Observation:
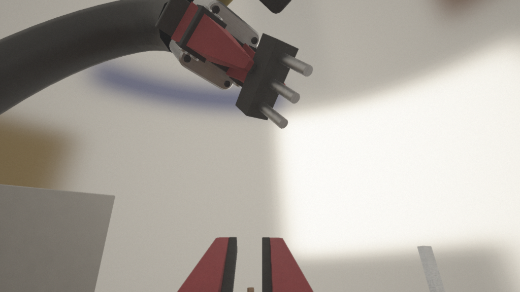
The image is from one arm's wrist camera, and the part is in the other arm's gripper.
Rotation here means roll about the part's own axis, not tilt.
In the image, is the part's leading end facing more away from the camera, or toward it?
toward

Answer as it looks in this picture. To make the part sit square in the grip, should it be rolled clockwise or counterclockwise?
clockwise

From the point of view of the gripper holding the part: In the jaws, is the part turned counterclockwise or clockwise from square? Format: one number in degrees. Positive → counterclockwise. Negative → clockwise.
-14

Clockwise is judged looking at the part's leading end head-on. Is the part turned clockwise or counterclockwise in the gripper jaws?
counterclockwise

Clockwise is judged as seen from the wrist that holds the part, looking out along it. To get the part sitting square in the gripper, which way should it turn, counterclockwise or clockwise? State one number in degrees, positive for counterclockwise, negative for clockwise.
14
